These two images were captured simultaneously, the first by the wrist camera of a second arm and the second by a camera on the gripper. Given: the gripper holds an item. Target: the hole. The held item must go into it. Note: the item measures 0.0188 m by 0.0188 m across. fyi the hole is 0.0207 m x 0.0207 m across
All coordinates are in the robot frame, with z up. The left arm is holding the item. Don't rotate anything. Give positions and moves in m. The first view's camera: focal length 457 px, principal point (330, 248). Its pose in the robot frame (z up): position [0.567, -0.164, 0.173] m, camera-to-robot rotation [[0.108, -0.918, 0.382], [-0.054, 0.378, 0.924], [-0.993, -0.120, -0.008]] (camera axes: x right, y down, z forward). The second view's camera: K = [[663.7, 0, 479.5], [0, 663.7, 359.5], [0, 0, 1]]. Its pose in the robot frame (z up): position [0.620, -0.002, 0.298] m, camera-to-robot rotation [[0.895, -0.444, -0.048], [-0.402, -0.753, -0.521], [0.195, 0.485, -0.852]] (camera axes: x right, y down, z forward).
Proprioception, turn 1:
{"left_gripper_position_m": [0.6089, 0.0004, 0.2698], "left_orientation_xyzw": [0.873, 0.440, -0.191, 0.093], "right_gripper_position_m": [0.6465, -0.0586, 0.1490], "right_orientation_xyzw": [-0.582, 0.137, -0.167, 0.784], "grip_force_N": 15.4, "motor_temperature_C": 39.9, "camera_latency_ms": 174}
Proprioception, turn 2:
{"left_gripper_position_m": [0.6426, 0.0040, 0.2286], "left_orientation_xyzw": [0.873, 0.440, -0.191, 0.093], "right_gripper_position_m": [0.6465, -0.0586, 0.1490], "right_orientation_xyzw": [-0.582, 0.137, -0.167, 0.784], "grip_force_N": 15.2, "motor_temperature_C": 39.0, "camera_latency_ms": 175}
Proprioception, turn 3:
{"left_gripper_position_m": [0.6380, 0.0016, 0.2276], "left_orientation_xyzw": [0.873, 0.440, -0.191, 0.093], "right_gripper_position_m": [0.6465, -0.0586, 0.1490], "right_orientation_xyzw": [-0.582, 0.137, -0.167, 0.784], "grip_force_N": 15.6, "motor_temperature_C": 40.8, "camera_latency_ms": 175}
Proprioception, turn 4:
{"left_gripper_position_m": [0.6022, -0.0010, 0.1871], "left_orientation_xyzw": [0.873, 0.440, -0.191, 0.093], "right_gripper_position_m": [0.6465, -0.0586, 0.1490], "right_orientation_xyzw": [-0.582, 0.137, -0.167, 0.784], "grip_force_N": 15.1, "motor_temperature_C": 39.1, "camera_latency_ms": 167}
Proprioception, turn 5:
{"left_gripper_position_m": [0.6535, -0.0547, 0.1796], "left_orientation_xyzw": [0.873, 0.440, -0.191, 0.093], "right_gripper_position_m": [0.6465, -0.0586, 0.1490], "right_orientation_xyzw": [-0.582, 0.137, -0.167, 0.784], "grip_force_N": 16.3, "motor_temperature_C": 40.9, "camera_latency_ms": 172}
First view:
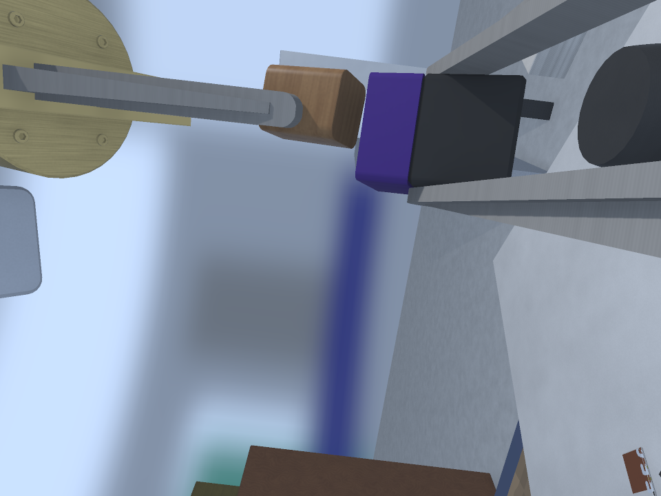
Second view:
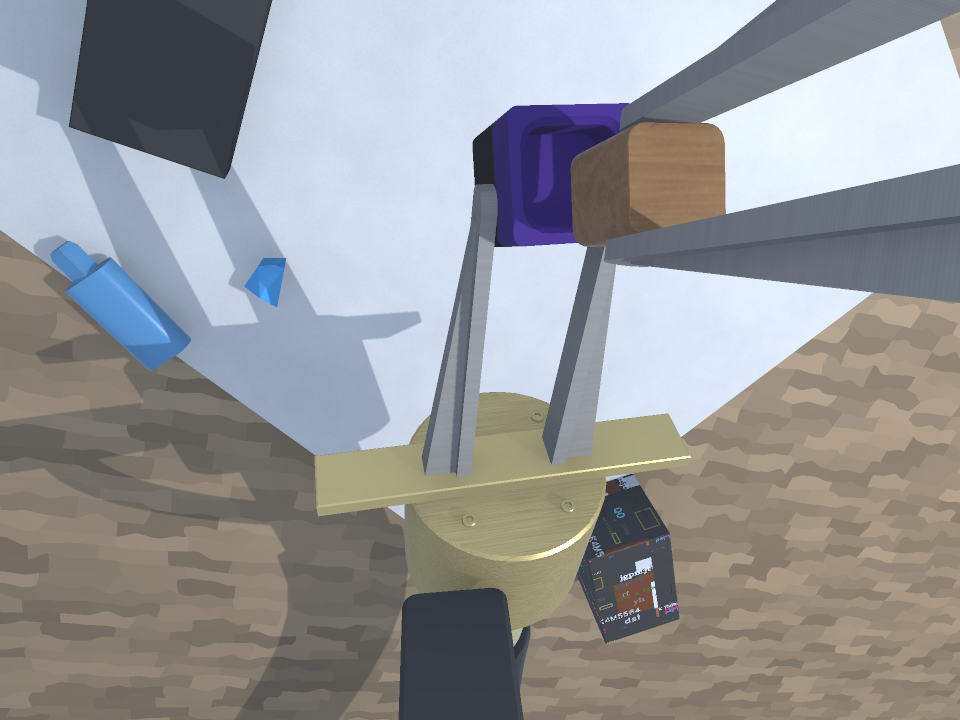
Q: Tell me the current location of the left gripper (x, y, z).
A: [0.6535, -0.0547, 0.1796]

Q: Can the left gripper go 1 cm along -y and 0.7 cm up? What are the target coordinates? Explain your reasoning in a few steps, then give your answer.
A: Now at [0.6535, -0.0547, 0.1796]
Move by [0.0000, -0.0100, 0.0070]
x: 0.6535 + 0.0000 = 0.6535
y: -0.0547 - 0.0100 = -0.0647
z: 0.1796 + 0.0070 = 0.1866
Answer: [0.6535, -0.0647, 0.1866]

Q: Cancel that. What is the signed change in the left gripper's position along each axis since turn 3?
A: [0.0155, -0.0563, -0.0480]

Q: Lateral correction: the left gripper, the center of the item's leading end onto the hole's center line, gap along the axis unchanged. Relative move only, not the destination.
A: [-0.0027, 0.0074, -0.0019]
